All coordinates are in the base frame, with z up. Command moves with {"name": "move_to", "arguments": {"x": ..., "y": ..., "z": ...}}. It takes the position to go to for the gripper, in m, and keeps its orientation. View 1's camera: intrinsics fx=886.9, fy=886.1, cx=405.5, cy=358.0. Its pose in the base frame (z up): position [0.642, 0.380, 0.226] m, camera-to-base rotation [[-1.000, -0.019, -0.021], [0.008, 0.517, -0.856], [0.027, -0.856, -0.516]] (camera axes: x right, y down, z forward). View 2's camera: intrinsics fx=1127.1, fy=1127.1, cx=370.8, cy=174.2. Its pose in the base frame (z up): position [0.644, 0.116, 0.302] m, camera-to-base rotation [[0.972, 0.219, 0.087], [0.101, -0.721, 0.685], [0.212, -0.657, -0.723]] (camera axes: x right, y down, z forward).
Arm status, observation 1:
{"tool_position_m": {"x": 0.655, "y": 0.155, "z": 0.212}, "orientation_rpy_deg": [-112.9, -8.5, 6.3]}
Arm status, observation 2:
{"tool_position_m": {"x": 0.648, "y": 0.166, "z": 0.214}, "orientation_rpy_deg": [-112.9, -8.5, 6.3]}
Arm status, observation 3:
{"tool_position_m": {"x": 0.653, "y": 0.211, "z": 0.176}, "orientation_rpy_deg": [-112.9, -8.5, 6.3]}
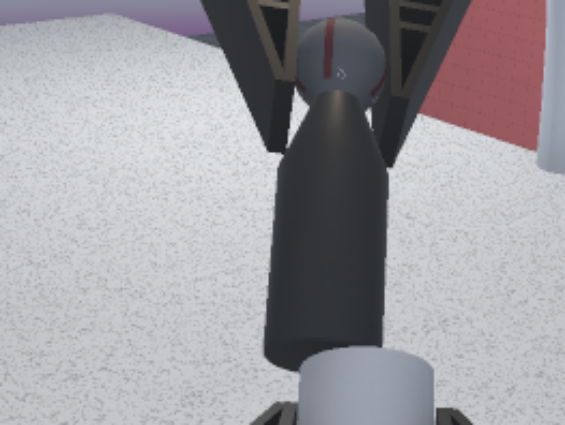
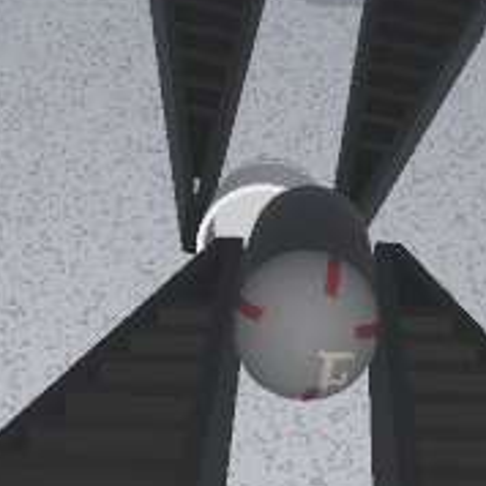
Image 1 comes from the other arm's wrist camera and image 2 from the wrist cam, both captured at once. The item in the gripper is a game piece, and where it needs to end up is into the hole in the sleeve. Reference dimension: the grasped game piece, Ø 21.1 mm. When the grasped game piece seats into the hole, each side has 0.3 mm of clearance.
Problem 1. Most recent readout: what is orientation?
[-112.9, -8.5, 6.3]
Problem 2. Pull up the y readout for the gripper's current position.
0.211 m
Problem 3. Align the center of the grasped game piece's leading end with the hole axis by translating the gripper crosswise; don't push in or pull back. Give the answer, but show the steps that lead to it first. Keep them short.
Now at {"x": 0.653, "y": 0.211, "z": 0.176}
Move by {"x": -0.008, "y": -0.002, "z": -0.003}
x: 0.653 - 0.008 = 0.645
y: 0.211 - 0.002 = 0.209
z: 0.176 - 0.003 = 0.173
Final answer: {"name": "move_to", "arguments": {"x": 0.645, "y": 0.209, "z": 0.173}}
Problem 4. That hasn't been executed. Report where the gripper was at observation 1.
{"x": 0.655, "y": 0.155, "z": 0.212}
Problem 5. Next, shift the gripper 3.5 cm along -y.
{"name": "move_to", "arguments": {"x": 0.653, "y": 0.176, "z": 0.176}}
